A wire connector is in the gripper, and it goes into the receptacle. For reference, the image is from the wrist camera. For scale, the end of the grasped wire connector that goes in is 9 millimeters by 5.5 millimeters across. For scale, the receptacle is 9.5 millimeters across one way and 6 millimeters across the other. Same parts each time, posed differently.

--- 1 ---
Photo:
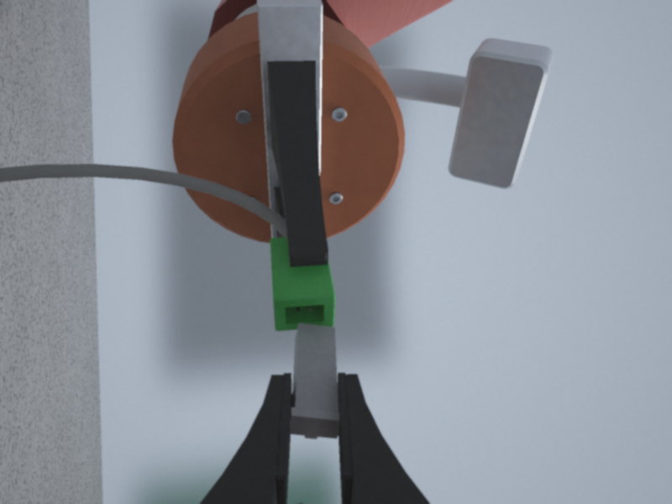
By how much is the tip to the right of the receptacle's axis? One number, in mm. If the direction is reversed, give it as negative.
1.9
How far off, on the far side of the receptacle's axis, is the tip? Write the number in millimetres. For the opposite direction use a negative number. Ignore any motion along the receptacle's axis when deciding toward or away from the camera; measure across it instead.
4.6
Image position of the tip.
(314, 332)
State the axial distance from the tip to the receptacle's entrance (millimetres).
2.1 mm

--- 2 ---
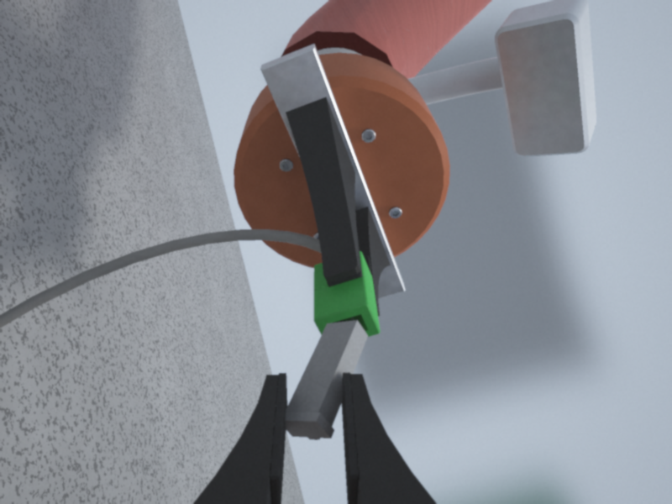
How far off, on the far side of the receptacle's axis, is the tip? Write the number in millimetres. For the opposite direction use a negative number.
-6.2
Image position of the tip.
(347, 328)
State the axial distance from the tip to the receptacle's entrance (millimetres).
7.0 mm

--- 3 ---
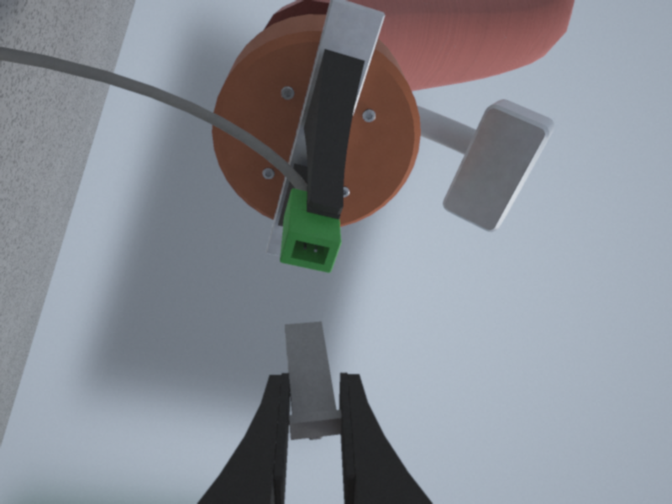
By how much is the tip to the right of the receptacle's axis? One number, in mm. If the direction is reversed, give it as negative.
-1.4
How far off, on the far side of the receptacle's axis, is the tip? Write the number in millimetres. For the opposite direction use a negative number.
7.5
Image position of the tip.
(303, 329)
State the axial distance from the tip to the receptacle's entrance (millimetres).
22.4 mm
